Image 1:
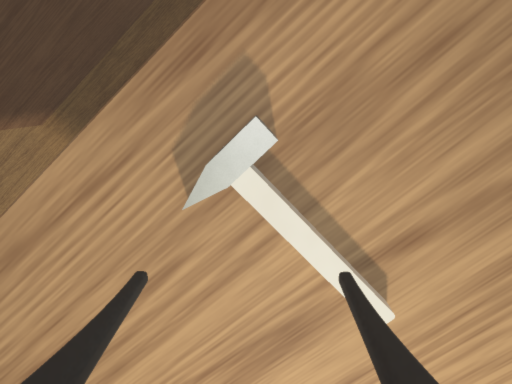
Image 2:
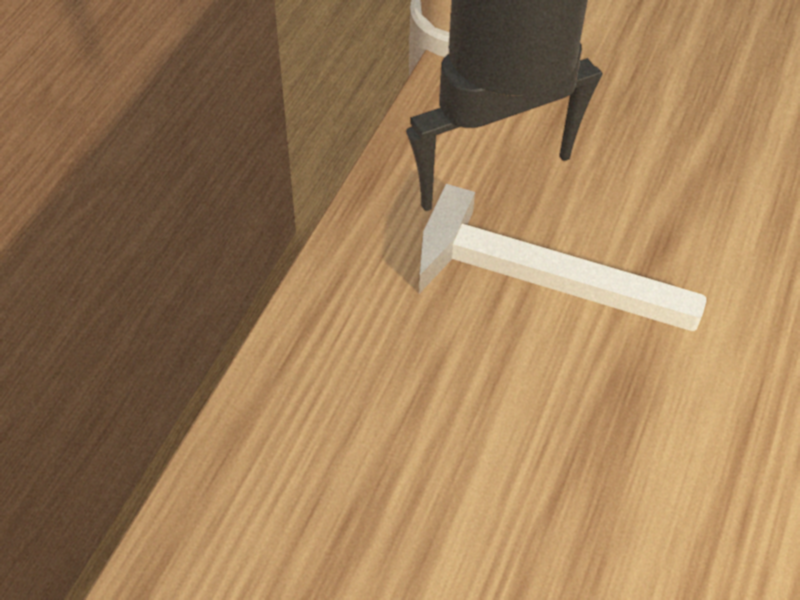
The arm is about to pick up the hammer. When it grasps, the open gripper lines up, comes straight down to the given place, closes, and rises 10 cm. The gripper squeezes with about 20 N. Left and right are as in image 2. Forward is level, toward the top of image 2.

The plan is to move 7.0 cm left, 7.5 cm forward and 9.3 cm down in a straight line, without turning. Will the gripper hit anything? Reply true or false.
false
